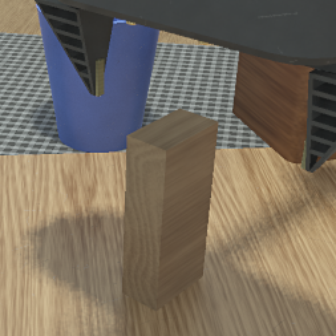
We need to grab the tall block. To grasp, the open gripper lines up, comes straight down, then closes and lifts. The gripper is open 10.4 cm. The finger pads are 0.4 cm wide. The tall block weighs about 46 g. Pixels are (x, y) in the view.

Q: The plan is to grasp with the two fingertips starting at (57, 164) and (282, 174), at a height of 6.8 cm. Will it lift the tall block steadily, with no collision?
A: Yes
